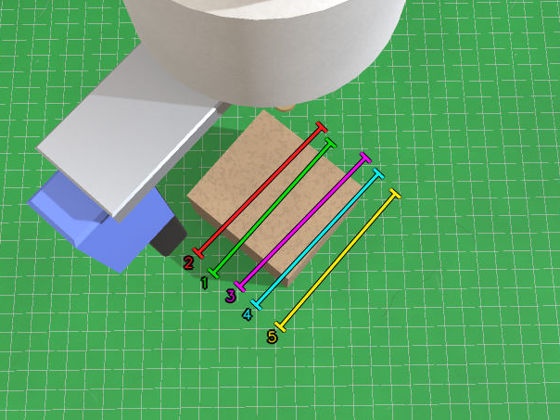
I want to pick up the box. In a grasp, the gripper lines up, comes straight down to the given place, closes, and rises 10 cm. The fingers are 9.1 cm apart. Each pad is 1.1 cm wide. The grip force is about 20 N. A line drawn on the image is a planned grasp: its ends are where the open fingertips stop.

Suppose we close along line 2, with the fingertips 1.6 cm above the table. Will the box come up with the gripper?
Yes
